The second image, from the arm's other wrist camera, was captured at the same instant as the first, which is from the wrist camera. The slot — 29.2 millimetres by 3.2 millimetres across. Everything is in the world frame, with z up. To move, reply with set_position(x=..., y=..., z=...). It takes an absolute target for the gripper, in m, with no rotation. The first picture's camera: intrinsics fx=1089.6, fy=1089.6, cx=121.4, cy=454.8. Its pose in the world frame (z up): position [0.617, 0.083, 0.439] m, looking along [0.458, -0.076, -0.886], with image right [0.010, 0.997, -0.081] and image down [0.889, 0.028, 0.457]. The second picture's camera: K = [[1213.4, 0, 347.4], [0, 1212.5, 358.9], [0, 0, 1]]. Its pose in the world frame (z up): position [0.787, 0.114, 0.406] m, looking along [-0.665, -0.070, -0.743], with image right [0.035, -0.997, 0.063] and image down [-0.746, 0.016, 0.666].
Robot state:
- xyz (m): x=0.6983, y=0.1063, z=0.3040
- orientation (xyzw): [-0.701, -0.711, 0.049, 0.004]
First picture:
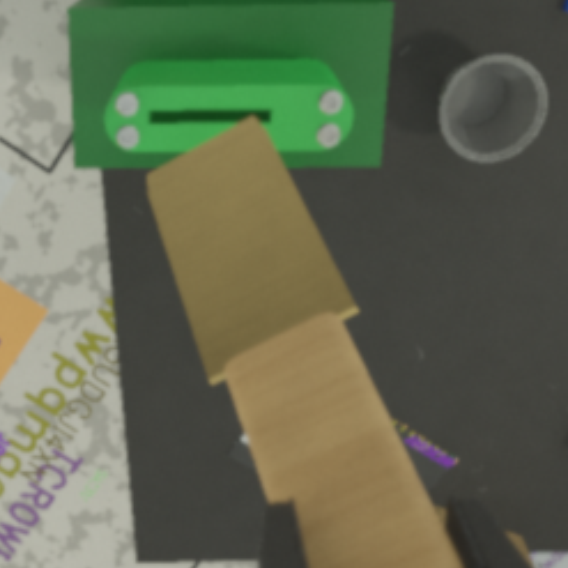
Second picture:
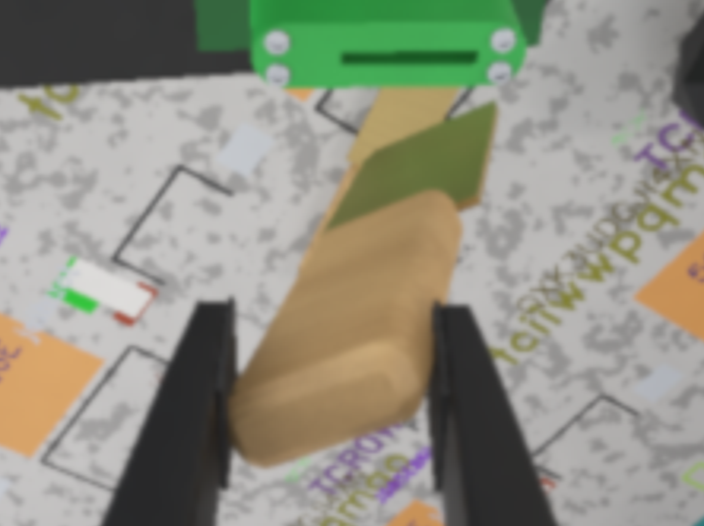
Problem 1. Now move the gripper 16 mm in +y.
set_position(x=0.6983, y=0.1223, z=0.3040)
